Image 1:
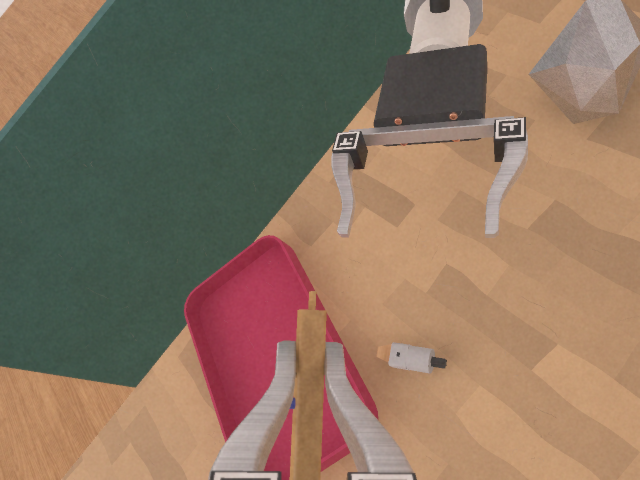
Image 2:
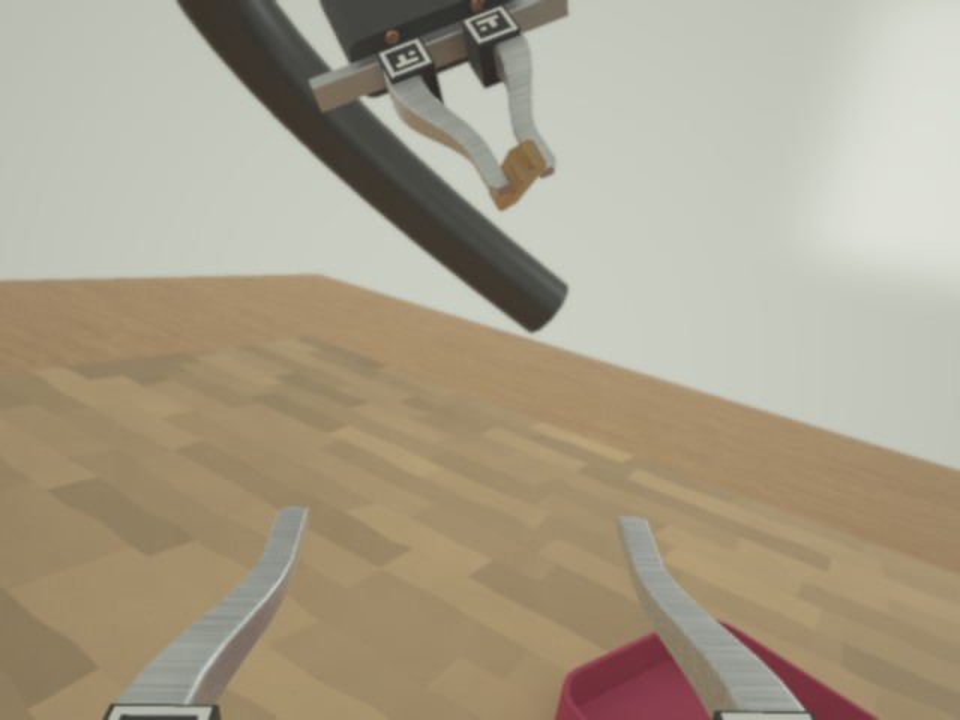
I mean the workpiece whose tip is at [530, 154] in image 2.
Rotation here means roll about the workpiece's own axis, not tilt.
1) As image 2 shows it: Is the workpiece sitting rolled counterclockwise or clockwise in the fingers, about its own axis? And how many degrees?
Counterclockwise, 8°

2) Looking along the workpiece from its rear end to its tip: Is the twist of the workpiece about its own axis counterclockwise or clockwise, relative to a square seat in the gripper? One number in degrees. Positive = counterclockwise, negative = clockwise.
-8

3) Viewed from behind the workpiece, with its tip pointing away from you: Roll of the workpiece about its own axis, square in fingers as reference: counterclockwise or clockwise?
Clockwise
